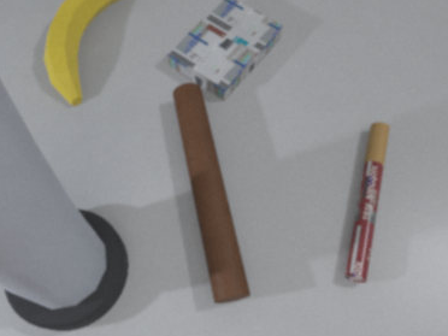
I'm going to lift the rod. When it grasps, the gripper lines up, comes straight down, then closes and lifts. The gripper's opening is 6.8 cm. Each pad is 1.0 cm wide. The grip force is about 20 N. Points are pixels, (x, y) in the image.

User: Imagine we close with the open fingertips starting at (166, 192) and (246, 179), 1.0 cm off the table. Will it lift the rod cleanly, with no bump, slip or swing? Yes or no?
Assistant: Yes
